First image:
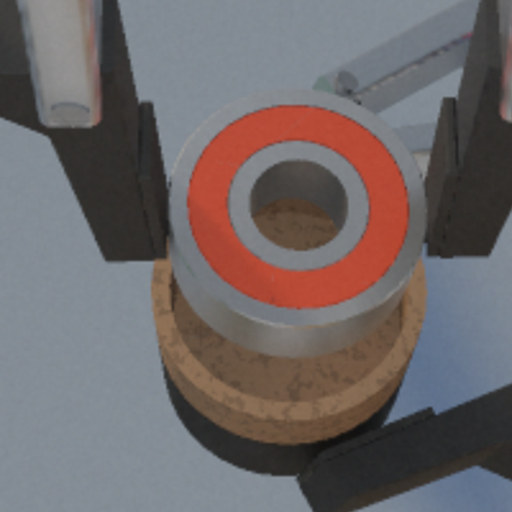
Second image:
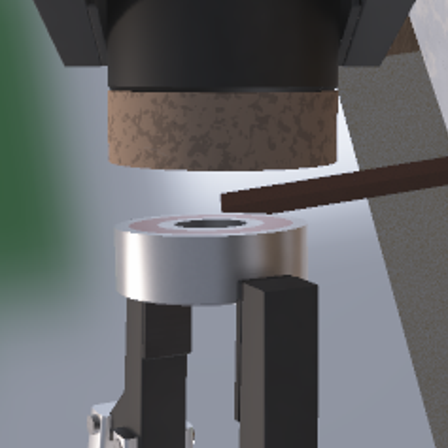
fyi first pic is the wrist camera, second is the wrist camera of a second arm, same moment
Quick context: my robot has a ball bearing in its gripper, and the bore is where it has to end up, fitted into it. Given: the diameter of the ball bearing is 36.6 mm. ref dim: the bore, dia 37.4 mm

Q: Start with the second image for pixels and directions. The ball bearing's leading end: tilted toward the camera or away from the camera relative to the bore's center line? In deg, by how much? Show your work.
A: Leading end at x=210, y=223
10 mm back along its center line: x=211, y=275
If it were straight, that would be at x=210, y=275
The difference has a component of 0.4 px toward the camera
At about 1.07 px/mm, that's 0.4 / 1.07 = 0.4 mm
Its tail end leans asin(0.4 / 10) = 2° that way, so its leading end points away from the camera
=> 2 degrees away
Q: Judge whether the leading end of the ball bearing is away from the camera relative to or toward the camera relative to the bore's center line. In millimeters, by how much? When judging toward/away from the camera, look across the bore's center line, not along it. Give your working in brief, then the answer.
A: The second image: leading end at x=210, y=223, bore at x=222, y=159
The first image: leading end at x=292, y=240, bore at x=289, y=288
Let g be the gap along the axis, d the offset away from the second image's camera, and s the offset to the right in the second image
s ≈ -2.2 mm
In the second image it looks 12.1 mm out along the axis: 1.0 g - 0.09 d = 12.1
In the first image it looks -0.2 mm across the axis (right is positive): -0.82 d + 0.57 s = -0.2
Solving: g = 12.0 mm, d = -1.3 mm
=> 1.3 mm toward
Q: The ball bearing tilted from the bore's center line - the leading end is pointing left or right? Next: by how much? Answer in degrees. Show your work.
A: Leading end at x=210, y=223
10 mm back along its center line: x=211, y=275
If it were straight, that would be at x=210, y=275
The difference has a component of 1.2 px right
At about 5.24 px/mm, that's 1.2 / 5.24 = 0.2 mm
Its tail end leans asin(0.2 / 10) = 1° that way, so its leading end points left
=> 1 degree left
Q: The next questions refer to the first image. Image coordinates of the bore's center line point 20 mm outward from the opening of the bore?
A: x=294, y=234
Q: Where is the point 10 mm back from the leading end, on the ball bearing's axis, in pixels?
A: x=297, y=211
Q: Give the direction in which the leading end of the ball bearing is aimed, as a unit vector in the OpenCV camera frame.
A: [-0.07, 0.26, 0.96]
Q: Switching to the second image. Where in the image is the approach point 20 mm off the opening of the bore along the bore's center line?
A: x=222, y=263
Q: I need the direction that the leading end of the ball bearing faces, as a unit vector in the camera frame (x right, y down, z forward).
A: [-0.02, -1.00, -0.09]
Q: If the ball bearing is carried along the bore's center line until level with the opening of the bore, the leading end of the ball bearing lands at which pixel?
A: x=210, y=160
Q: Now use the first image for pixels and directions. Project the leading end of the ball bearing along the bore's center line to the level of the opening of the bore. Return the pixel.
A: x=289, y=273
